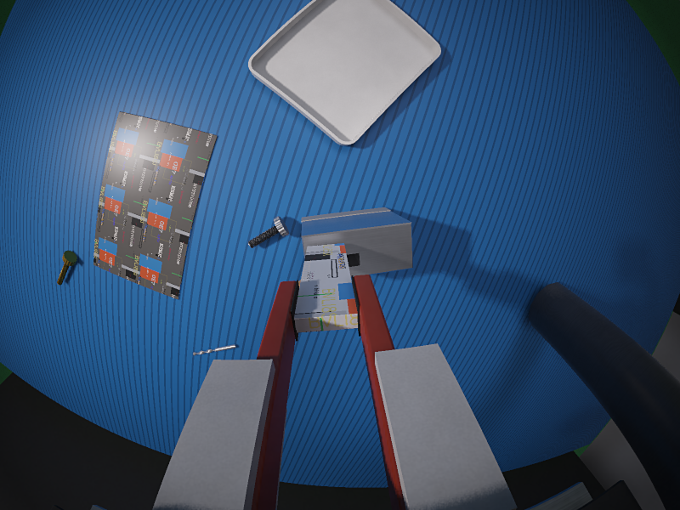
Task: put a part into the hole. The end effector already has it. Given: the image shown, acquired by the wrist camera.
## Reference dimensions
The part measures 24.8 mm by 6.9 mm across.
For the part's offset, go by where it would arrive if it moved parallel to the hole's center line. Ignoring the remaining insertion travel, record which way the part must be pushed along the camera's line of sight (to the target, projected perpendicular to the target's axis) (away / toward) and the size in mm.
Away, 12.7 mm
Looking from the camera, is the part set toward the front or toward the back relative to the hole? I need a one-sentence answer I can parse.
It is set toward the front.
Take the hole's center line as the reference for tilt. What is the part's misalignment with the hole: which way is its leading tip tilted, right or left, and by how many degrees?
Right, 5 degrees
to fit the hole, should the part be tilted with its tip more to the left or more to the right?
left
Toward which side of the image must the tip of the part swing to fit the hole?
Left
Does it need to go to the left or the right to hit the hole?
right
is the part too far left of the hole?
yes
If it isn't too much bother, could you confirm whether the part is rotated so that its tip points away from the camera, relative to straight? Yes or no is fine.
No
